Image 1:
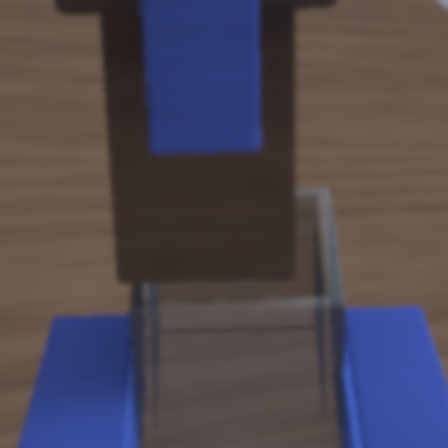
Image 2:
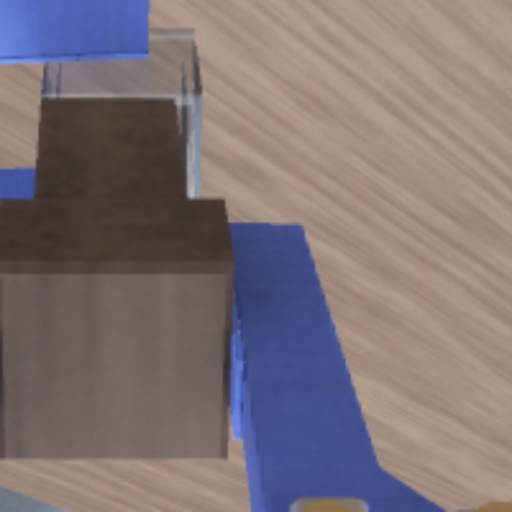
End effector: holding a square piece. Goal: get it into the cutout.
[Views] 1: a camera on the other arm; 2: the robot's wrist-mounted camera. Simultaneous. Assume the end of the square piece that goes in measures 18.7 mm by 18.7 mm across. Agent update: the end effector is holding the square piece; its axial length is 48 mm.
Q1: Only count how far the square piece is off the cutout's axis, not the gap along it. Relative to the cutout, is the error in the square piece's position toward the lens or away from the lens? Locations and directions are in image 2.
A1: Toward the lens
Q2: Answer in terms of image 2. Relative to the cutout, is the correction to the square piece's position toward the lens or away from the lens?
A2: Away from the lens
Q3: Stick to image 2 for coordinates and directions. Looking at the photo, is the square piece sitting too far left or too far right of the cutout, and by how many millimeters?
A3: Too far left, 2.0 mm
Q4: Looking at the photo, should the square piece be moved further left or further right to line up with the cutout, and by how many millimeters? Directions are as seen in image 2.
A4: Further right, 2.0 mm
